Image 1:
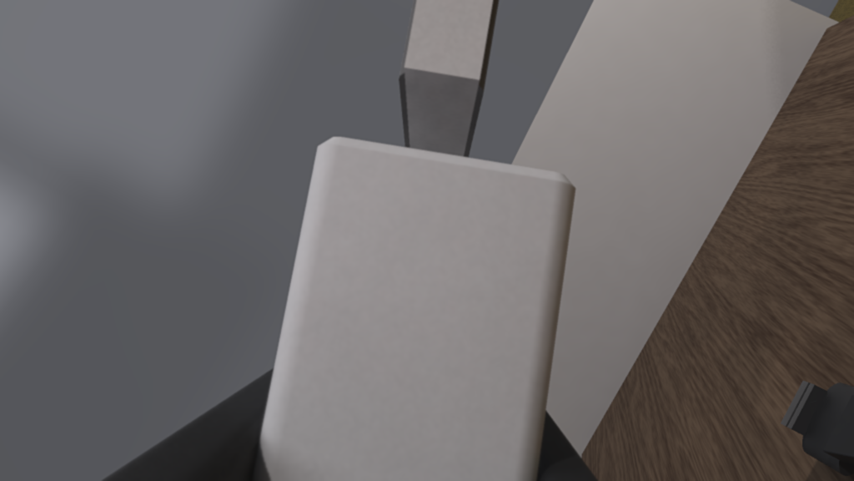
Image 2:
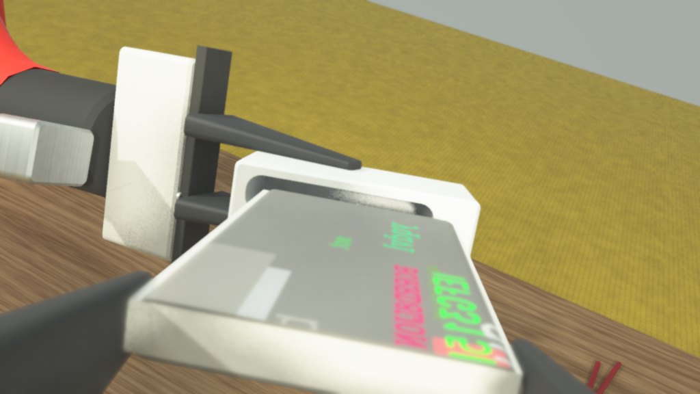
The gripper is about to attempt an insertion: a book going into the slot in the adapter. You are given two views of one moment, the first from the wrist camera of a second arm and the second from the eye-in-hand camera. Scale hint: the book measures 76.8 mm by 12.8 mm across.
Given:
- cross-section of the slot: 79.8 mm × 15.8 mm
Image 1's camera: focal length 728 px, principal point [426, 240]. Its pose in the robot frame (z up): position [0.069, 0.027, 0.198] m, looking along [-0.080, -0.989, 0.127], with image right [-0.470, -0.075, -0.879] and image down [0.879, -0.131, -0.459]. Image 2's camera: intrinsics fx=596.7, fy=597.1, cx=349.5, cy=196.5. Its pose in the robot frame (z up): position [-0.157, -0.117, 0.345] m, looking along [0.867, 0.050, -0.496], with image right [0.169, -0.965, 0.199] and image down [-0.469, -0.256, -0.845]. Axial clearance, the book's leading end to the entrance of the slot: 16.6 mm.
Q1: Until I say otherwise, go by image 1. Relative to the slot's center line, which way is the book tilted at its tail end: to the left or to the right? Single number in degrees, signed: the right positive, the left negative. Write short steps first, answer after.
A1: Leading end at [437, 147]
30 mm back along its center line: [462, 3]
If it were straight, that would be at [461, 4]
The difference has a component of 0.8 px to the right
At about 5.0 px/mm, that's 0.8 / 5.0 = 0.2 mm
Its tail end leans asin(0.2 / 30) = 0° that way
Answer: 0

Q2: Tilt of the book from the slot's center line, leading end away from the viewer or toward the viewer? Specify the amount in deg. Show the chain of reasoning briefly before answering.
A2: Leading end at [437, 147]
30 mm back along its center line: [462, 3]
If it were straight, that would be at [461, 4]
The difference has a component of 1.4 px toward the viewer
At about 2.43 px/mm, that's 1.4 / 2.43 = 0.6 mm
Its tail end leans asin(0.6 / 30) = 1° that way, so its leading end points away from the viewer
Answer: Away, 1°

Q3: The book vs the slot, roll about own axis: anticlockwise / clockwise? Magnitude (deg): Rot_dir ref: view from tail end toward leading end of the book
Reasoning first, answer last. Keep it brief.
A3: Across its leading end, its midline runs from [404, 141] to [469, 152]
Matched to the slot, that would run from [404, 141] to [469, 152]
So it's rolled about 0°
Answer: 0°

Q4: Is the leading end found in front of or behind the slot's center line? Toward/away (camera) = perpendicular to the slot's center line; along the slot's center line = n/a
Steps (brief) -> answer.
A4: Image 1: leading end at [437, 147], slot at [421, 221]
Image 2: leading end at [357, 220], slot at [339, 207]
Let g be the gap along the axis, d the offset away from image 1's camera, and s the offset to the right in image 1
s ≈ 0.6 mm
In image 1 it looks 14.7 mm out along the axis: 0.98 g - 0.19 d = 14.7
In image 2 it looks 8.7 mm across the axis (right is positive): 0.98 d + 0.19 s = 8.7
Solving: g = 16.7 mm, d = 8.8 mm
Answer: Behind
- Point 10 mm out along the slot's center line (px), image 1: [430, 167]
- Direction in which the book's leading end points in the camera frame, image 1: [-0.17, 0.98, -0.14]
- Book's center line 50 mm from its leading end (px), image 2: [348, 256]
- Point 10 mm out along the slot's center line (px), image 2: [337, 212]
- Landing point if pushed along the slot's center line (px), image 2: [359, 211]
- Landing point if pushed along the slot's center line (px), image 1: [422, 230]
